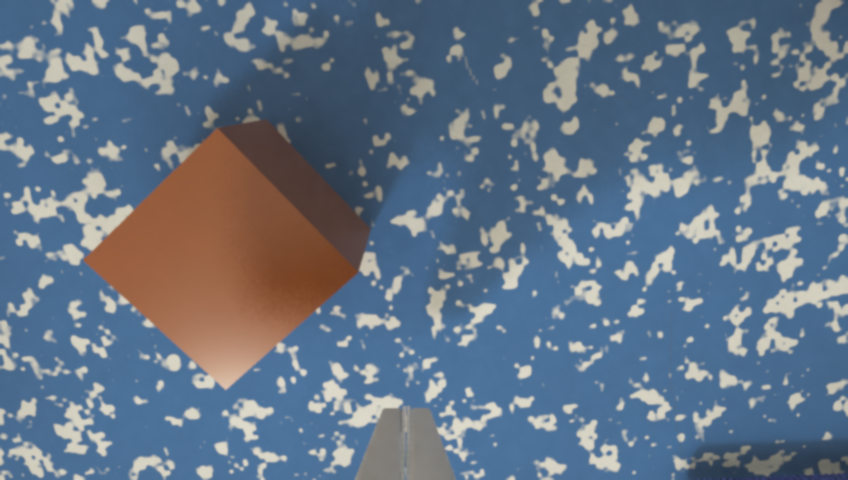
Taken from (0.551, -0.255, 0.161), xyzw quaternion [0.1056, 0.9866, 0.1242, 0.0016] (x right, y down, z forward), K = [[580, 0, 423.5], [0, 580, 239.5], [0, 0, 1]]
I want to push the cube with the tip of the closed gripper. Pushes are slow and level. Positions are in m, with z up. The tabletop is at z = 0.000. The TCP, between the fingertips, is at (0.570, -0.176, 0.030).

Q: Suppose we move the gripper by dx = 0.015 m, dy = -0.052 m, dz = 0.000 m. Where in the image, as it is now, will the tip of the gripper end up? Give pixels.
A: (296, 236)

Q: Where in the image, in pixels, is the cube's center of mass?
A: (247, 242)

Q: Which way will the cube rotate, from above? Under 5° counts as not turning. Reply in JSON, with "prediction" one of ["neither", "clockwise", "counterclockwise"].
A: {"prediction": "counterclockwise"}
